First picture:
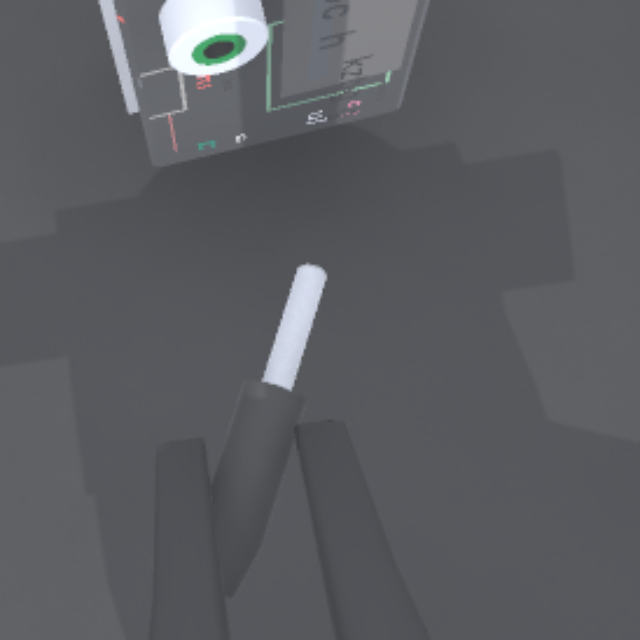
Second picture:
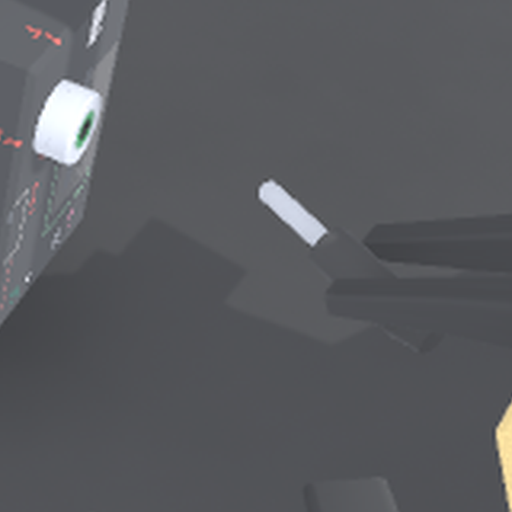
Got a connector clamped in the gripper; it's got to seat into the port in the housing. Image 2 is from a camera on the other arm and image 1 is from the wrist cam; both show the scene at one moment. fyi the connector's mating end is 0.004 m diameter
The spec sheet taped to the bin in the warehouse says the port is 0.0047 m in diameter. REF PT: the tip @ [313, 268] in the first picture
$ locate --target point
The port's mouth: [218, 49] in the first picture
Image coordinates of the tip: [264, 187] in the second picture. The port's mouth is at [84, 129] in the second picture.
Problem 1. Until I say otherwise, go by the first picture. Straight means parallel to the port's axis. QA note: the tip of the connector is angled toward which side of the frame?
Right
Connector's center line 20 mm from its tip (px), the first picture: [270, 406]
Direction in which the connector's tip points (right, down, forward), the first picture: [0.34, -0.92, 0.19]
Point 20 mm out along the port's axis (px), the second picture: [180, 168]
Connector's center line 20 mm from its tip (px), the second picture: [335, 252]
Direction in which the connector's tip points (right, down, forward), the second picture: [-0.51, -0.64, 0.58]
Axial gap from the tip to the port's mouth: 35 mm
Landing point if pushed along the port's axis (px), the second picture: [95, 120]
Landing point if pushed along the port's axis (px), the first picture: [255, 44]
